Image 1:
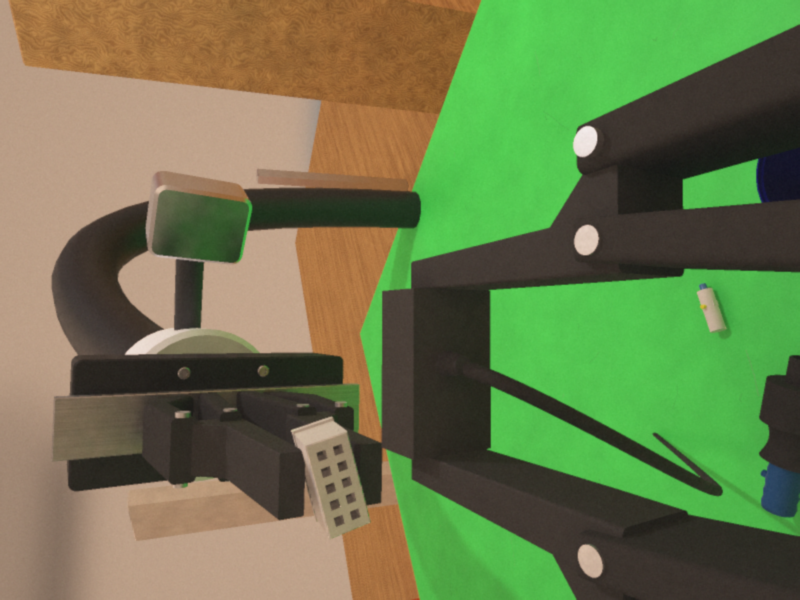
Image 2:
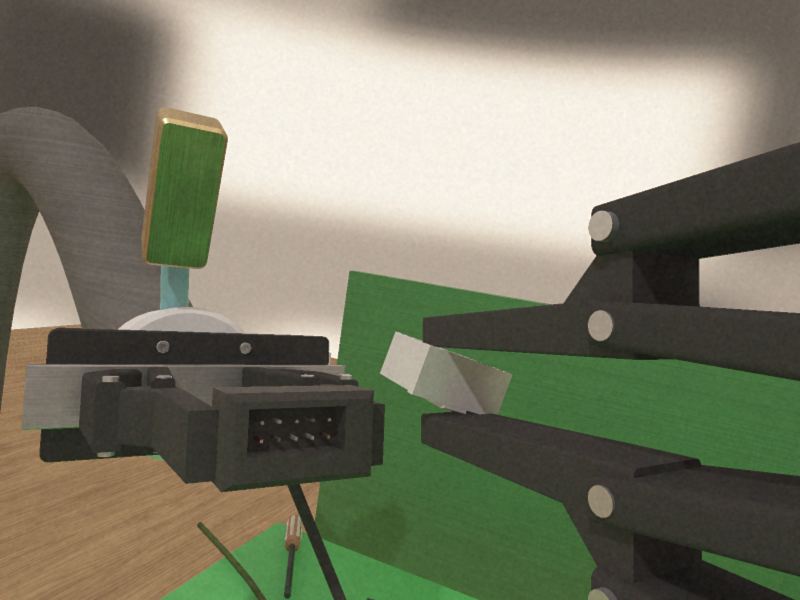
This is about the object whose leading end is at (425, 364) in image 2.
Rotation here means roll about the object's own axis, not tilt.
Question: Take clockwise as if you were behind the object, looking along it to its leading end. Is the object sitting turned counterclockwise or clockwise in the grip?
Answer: Clockwise
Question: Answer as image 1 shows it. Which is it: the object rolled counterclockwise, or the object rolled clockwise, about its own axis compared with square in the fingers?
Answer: Counterclockwise
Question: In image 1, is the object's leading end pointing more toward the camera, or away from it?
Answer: Toward
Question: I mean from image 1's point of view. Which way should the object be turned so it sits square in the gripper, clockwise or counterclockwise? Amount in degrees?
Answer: 16.3 degrees clockwise
